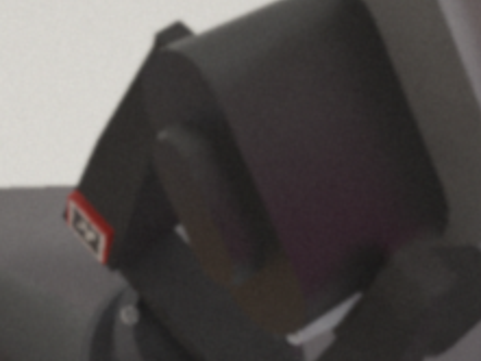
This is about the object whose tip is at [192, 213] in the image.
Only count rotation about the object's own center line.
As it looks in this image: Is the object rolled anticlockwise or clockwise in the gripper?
Clockwise
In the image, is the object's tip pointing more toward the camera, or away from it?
Toward
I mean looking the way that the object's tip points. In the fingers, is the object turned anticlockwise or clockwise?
Anticlockwise
